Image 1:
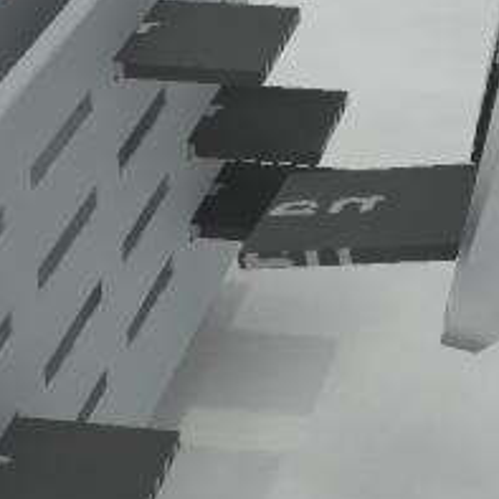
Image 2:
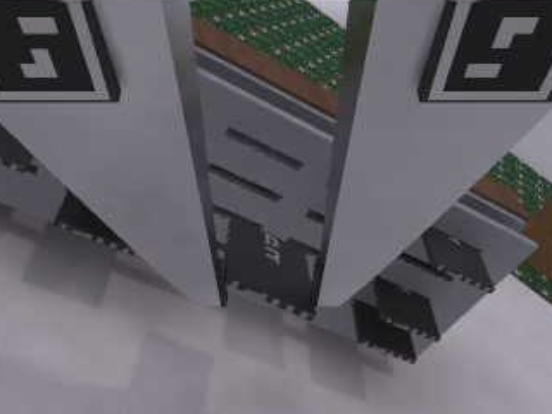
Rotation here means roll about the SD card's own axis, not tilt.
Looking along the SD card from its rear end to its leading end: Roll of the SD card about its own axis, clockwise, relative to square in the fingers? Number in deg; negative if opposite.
29
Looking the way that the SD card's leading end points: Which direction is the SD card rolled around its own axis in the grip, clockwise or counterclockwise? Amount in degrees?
Clockwise, 29°
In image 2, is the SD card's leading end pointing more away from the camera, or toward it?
Away
